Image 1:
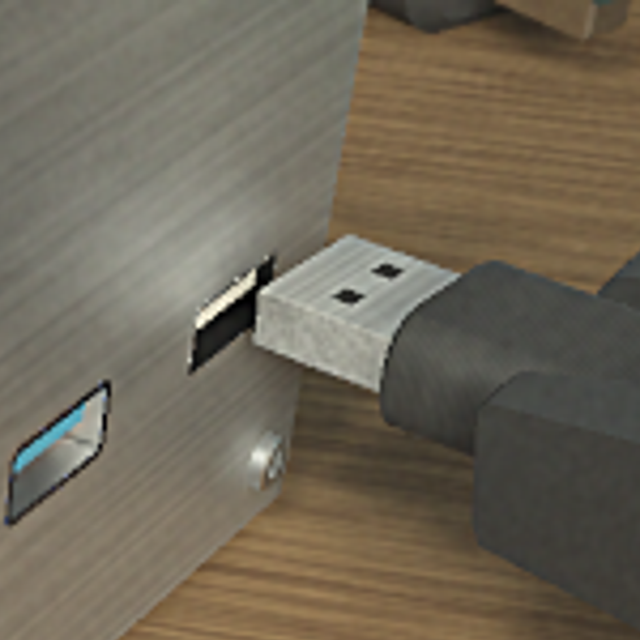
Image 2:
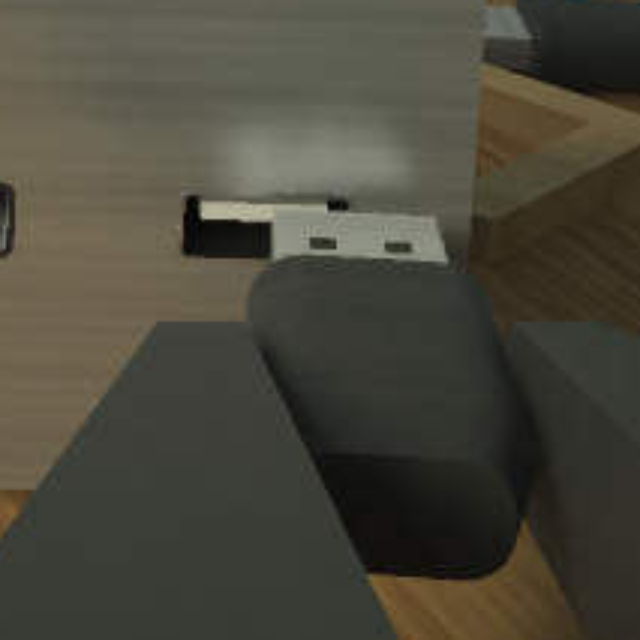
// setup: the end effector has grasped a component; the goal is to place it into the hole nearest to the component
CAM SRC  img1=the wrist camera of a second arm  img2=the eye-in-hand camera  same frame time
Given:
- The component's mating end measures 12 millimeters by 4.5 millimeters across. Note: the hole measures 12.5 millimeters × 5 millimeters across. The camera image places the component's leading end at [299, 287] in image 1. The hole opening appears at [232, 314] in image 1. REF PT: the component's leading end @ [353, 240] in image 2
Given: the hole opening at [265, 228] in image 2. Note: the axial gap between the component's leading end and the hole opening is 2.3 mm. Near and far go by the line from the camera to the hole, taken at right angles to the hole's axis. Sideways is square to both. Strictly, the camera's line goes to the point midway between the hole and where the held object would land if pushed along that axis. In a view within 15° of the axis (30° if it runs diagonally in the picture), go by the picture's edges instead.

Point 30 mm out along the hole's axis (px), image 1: [613, 438]
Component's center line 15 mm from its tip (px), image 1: [472, 353]
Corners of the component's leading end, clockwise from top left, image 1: [257, 288], [347, 232], [339, 287], [250, 344]
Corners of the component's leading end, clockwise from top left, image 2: [272, 206], [436, 215], [434, 273], [271, 264]
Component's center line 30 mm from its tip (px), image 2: [394, 473]
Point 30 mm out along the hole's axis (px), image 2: [342, 463]
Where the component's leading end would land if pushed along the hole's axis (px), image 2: [347, 225]
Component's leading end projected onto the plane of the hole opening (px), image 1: [271, 278]
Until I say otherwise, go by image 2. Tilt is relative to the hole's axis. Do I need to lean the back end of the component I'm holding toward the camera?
No.
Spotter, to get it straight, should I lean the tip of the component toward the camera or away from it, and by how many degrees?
Toward the camera, 3°
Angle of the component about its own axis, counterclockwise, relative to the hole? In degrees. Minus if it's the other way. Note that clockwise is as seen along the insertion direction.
2
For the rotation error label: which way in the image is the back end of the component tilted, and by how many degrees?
Left, 6°
